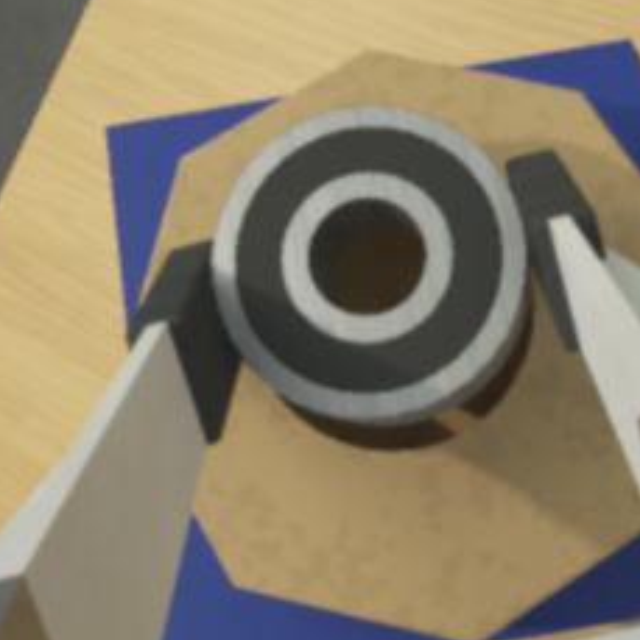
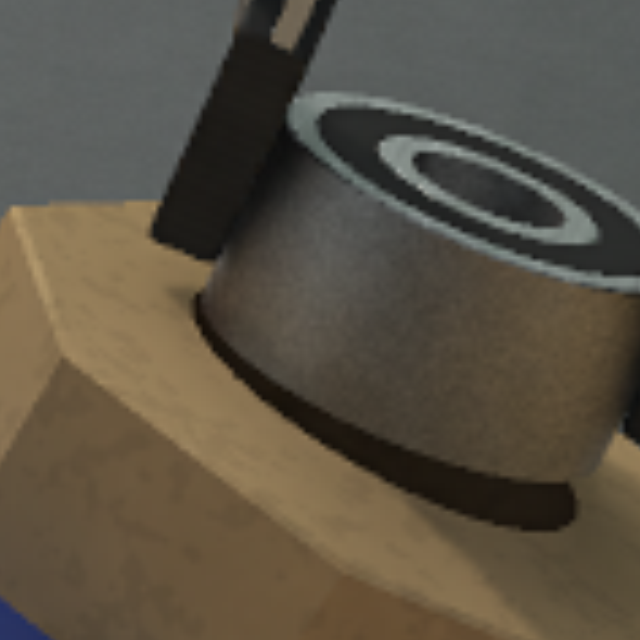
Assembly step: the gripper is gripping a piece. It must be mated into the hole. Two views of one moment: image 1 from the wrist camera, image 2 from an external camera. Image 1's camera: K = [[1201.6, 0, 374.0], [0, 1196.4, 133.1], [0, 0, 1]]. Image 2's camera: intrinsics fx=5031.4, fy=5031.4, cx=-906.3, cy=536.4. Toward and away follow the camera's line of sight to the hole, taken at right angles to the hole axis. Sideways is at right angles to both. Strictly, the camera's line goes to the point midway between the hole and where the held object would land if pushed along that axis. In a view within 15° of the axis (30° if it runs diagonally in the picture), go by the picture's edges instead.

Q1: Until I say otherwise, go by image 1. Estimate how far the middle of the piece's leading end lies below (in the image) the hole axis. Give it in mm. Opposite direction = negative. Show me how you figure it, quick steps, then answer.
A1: Leading end at (386, 280), hole at (390, 304)
Gap along the axis ≈ 2.5 mm
Pushed straight in, it lands at (386, 283)
Its miss has a component of 21.2 px up in the image
Scale that way ≈ 6.68 px/mm
Offset = 21.2 / 6.68 = 3.2 mm
Final answer: -3.2

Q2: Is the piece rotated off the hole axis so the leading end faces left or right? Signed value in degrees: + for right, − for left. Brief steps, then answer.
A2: Leading end at (386, 280)
20 mm back along its center line: (367, 256)
If it were straight, that would be at (383, 252)
The difference has a component of 16.5 px left
At about 7.65 px/mm, that's 16.5 / 7.65 = 2.2 mm
Its rear end leans asin(2.2 / 20) = 6° that way, so its leading end points right
Final answer: 6
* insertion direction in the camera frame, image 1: [0.02, 0.30, 0.95]
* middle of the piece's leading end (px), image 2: (400, 374)
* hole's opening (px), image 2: (384, 404)
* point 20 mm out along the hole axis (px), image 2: (491, 235)
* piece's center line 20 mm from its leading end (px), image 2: (486, 195)
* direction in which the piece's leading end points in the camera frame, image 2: [-0.31, 0.86, 0.41]
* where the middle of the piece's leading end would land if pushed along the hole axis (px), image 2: (387, 395)
